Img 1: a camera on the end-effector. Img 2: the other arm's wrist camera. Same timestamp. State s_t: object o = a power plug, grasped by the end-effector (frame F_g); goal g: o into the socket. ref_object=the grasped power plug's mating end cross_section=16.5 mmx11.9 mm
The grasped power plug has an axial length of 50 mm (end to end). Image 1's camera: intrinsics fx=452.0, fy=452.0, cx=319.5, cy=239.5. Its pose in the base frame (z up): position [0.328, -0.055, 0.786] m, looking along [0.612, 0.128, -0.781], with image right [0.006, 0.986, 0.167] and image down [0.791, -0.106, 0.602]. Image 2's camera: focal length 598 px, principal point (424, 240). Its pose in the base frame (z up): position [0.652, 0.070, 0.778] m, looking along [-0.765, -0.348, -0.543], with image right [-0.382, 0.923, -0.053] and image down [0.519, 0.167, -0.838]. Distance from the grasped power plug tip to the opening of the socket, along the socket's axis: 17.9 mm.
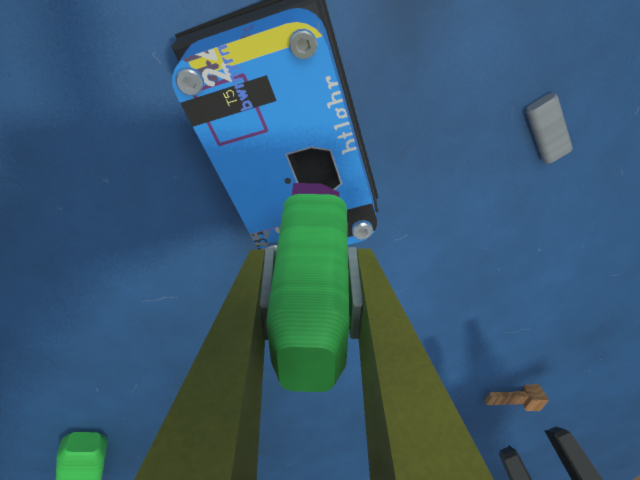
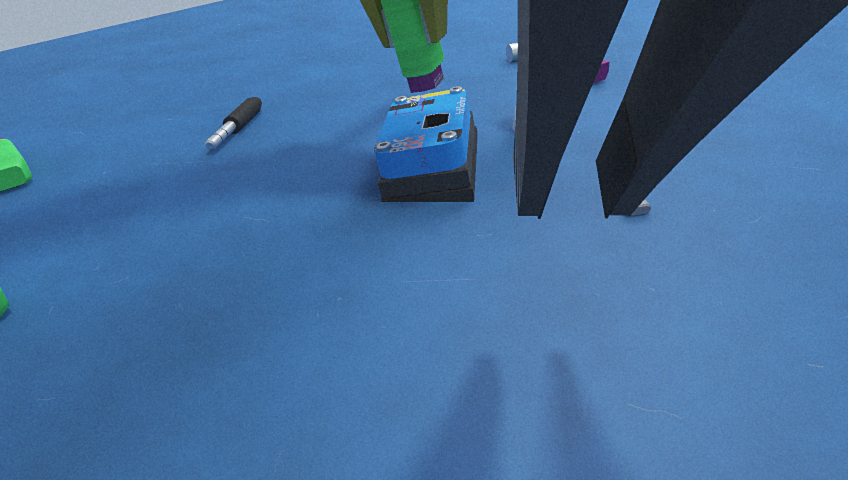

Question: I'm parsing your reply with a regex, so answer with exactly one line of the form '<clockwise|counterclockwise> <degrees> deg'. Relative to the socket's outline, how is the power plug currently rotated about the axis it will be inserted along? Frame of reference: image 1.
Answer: clockwise 17.4 deg
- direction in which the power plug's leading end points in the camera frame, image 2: [0.26, 0.82, 0.52]
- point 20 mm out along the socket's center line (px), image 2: (427, 80)
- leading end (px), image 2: (428, 84)
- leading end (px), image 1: (316, 208)
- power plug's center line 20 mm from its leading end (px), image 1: (313, 260)
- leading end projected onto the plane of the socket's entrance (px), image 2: (436, 120)
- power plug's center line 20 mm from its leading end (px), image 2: (417, 43)
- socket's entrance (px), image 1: (315, 172)
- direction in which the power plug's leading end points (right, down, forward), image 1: [0.03, -0.67, 0.75]
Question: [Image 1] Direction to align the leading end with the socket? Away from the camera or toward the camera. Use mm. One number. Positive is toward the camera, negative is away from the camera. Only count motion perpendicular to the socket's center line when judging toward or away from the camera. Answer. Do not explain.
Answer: -0.1
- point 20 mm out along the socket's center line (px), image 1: (316, 213)
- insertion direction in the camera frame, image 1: [-0.02, -0.65, 0.76]
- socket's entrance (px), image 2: (436, 120)
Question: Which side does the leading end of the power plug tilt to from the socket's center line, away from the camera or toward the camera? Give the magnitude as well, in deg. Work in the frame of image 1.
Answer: toward, 1.4°
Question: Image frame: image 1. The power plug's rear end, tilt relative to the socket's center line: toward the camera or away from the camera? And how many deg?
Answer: away, 1.4°
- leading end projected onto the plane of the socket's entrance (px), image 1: (315, 172)
